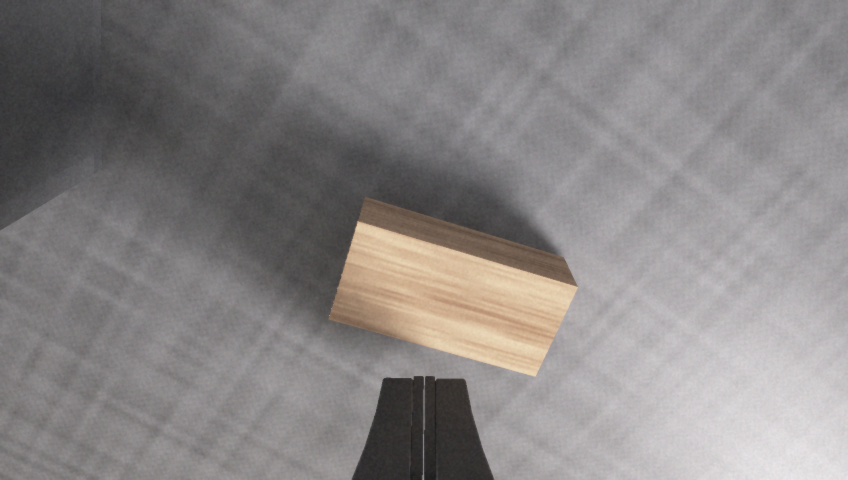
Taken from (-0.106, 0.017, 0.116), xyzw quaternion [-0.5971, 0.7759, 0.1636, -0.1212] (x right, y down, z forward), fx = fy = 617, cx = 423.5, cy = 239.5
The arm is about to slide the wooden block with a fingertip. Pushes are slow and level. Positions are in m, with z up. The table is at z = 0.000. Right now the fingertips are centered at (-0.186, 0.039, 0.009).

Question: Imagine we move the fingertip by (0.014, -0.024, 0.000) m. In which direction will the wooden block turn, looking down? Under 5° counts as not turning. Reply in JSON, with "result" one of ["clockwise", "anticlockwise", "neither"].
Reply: {"result": "anticlockwise"}
